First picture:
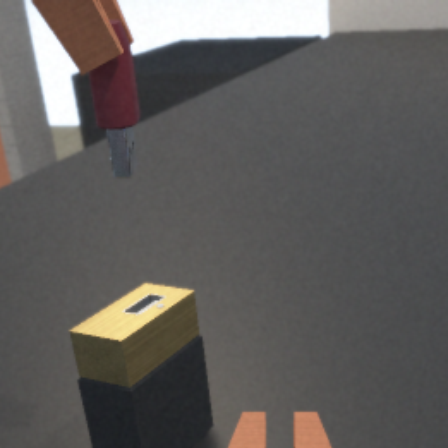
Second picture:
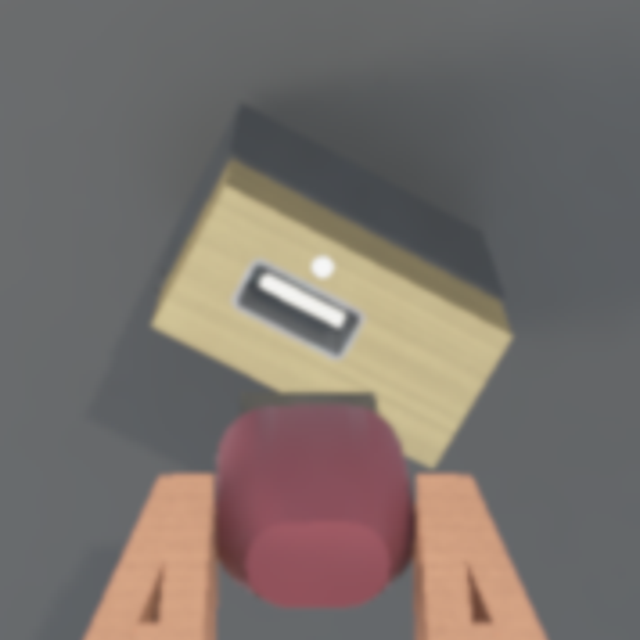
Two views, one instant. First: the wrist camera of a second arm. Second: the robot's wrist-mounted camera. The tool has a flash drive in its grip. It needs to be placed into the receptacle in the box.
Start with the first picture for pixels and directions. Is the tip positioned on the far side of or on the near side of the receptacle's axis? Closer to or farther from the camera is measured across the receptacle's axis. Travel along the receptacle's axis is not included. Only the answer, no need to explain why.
Near side
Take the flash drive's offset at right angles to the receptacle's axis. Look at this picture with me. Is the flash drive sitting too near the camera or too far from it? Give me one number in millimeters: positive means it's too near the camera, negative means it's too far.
+1.3 mm
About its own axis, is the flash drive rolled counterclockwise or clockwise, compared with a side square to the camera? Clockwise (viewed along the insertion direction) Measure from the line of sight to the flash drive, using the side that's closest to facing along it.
Clockwise
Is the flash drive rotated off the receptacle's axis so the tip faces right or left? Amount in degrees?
1° left
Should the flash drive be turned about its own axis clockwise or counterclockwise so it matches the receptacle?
Clockwise
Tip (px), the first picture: (126, 171)
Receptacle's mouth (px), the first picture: (144, 304)
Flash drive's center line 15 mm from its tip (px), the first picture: (117, 109)
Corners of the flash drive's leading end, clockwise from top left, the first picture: (120, 165), (138, 164), (131, 177), (113, 178)
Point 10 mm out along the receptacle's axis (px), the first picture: (138, 270)
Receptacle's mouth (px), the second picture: (298, 309)
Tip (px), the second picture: (307, 414)
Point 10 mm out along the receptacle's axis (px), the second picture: (297, 337)
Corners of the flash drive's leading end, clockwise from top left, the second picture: (239, 391), (375, 390), (375, 438), (240, 439)
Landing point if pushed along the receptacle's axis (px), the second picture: (308, 299)
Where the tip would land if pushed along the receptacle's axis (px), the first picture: (147, 305)
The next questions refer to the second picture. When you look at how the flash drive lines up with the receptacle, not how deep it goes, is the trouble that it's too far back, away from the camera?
No
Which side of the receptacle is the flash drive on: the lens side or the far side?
the lens side
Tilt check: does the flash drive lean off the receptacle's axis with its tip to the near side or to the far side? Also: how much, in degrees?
1° to the far side
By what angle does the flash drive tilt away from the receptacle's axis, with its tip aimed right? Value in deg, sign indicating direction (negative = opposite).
-1
